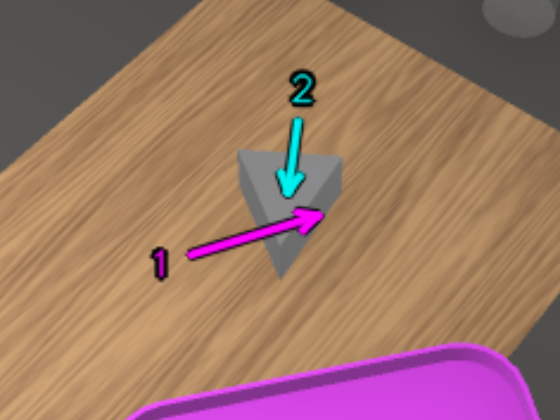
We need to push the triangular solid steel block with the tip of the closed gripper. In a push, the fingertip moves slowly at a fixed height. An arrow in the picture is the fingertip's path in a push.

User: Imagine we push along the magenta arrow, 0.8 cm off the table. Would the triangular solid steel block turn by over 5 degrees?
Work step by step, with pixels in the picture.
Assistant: The push goes from (190, 254) to (318, 215).
In the picture, it goes mostly right.
The center of mass is at (286, 201). Projected to the push's height, it's at (286, 209).
The push's line passes below the center of mass.
Pushing right, below the center of mass, turns it counterclockwise.
Answer: Yes
